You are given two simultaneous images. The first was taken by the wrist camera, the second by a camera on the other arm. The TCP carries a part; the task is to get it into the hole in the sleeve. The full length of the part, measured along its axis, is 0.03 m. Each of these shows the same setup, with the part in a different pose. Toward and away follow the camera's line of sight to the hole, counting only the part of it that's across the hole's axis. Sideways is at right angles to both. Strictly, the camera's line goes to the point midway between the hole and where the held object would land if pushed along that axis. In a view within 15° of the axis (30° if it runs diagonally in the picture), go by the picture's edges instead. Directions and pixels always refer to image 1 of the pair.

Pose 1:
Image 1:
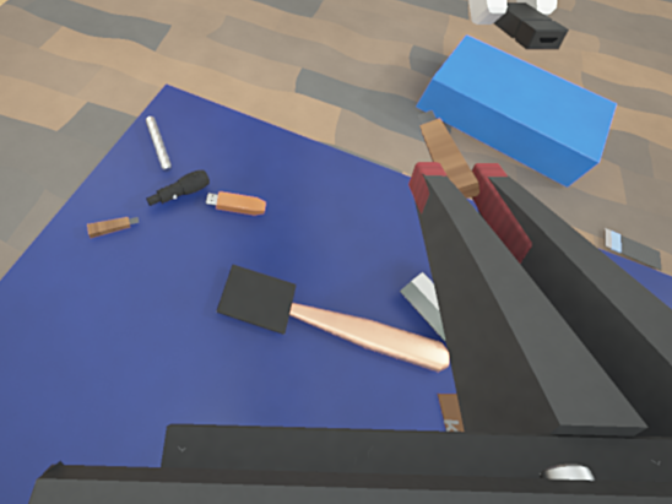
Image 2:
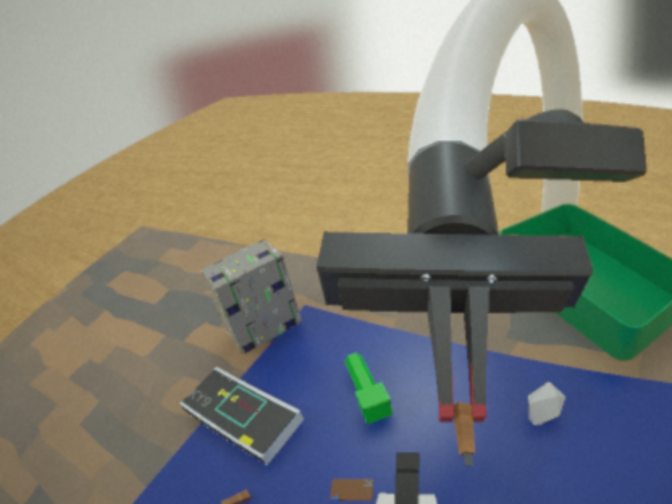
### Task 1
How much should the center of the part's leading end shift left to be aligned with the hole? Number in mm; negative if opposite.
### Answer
-33.1
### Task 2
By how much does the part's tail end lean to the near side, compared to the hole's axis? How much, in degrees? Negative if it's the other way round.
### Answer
-8

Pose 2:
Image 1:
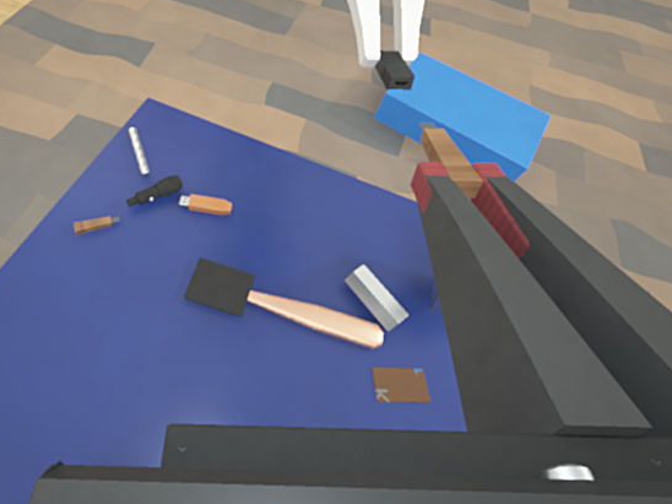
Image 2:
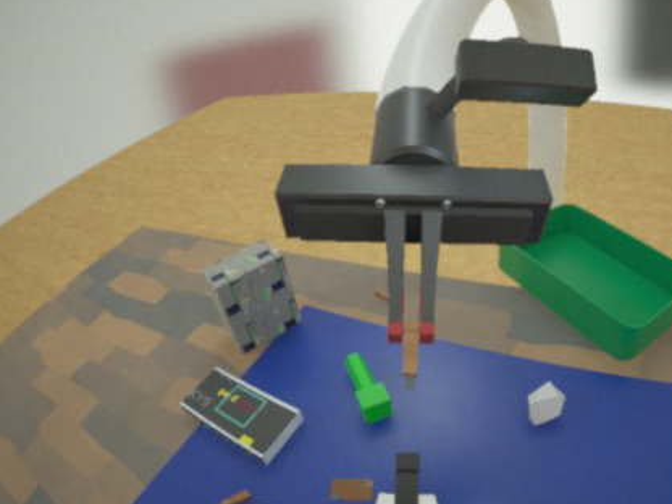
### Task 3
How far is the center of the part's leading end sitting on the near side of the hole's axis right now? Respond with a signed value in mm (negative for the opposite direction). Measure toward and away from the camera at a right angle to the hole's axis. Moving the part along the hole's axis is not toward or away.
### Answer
0.1
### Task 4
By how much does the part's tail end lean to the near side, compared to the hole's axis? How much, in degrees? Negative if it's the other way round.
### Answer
0

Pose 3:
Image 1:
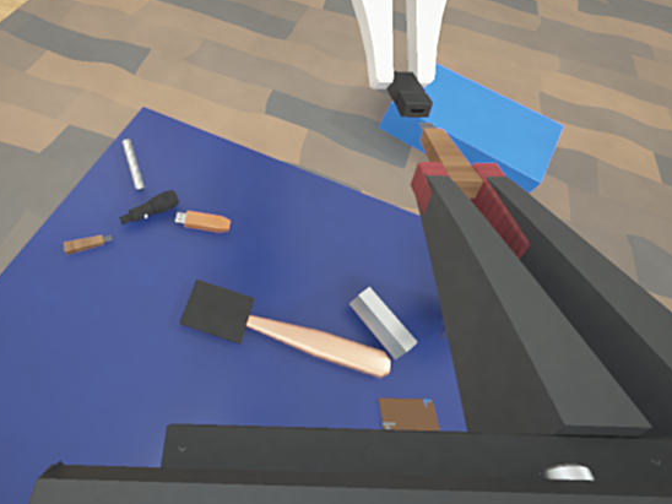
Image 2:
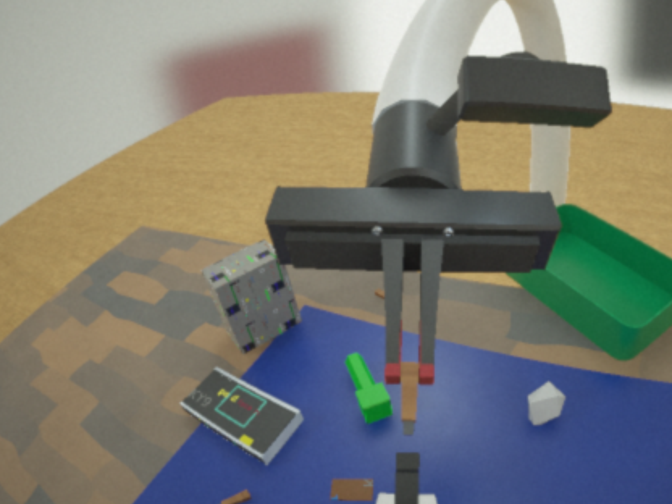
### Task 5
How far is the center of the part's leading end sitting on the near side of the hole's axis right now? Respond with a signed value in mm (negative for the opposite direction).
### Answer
0.0
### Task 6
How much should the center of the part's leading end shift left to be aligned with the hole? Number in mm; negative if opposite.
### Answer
0.0
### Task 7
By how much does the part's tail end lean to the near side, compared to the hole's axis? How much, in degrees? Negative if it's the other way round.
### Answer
0

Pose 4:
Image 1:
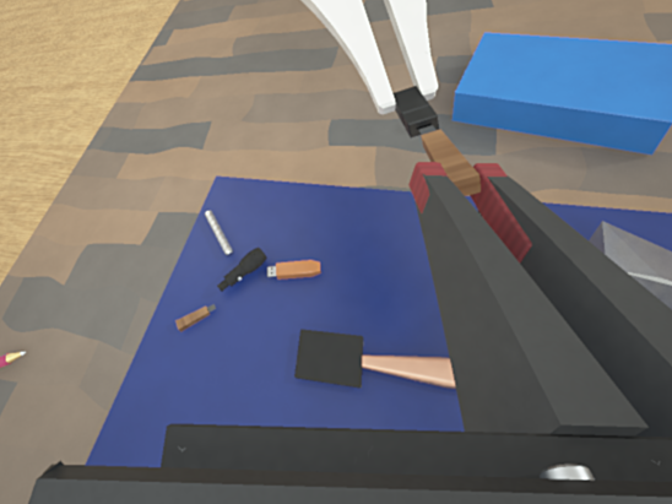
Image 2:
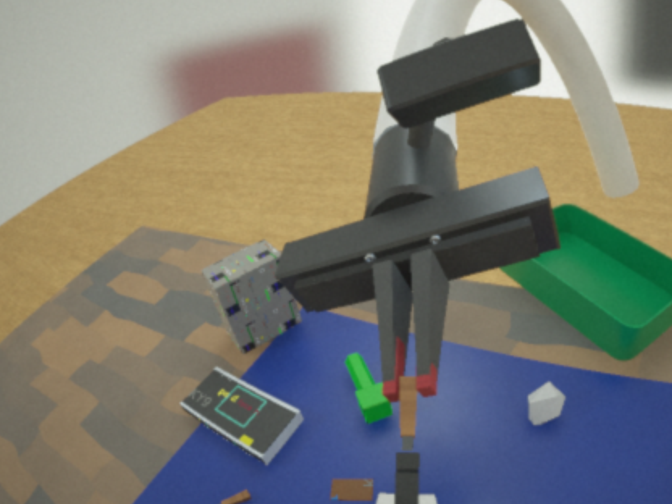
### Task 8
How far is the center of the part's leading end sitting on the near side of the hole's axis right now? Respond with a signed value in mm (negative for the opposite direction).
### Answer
0.0
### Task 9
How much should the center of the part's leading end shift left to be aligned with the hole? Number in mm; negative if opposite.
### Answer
0.2

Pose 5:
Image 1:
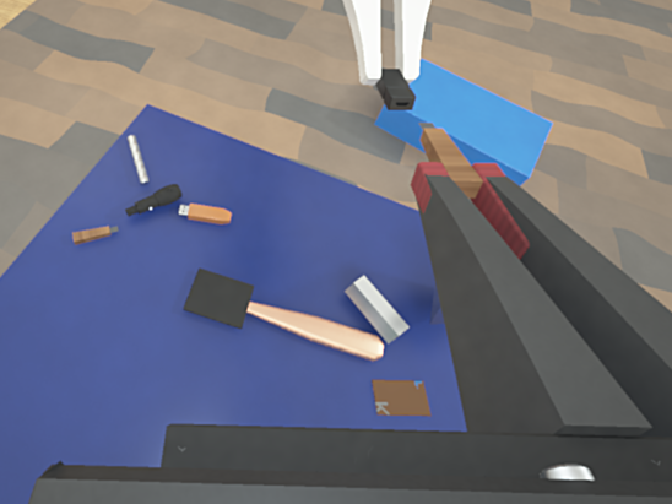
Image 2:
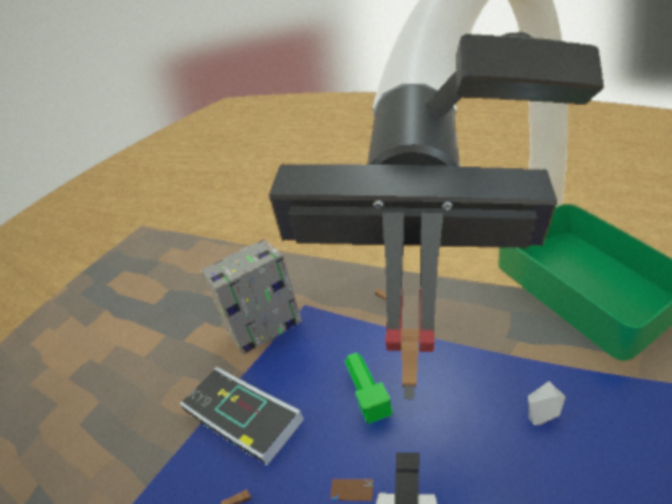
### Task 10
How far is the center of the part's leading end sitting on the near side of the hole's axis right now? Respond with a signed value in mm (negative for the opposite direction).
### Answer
3.9
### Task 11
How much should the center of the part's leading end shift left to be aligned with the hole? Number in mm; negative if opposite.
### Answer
3.0
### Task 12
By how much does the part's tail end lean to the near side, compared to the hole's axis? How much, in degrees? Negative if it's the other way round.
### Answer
0
